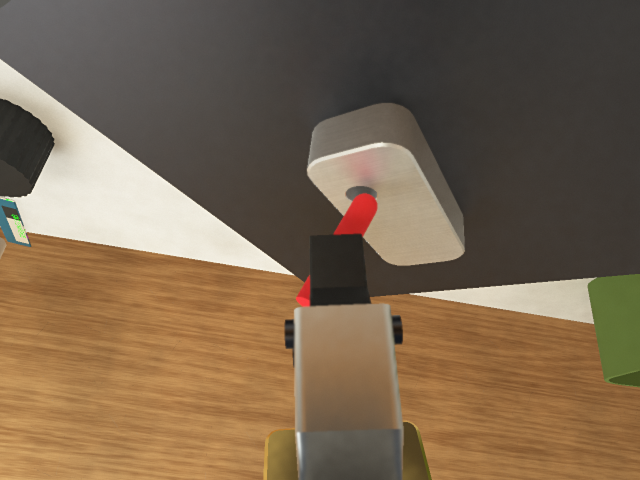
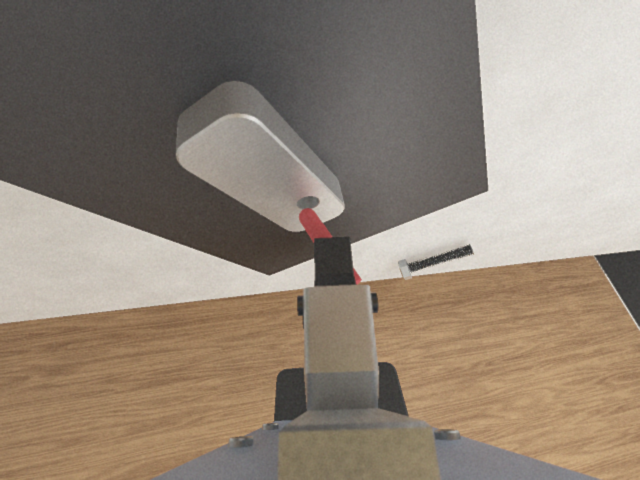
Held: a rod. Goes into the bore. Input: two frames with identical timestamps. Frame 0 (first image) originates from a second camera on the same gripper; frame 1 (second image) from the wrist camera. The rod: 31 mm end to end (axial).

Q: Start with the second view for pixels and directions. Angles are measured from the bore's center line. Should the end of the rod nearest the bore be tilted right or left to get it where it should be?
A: right
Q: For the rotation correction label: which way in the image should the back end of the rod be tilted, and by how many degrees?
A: Left, 21°
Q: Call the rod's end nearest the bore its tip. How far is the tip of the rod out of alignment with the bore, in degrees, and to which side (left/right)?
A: 21 degrees, left
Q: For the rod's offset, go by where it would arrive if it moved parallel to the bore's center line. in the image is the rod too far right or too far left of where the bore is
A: too far left
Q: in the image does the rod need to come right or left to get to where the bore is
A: right
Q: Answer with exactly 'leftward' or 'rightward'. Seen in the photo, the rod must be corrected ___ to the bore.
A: rightward
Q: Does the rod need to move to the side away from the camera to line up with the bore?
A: No
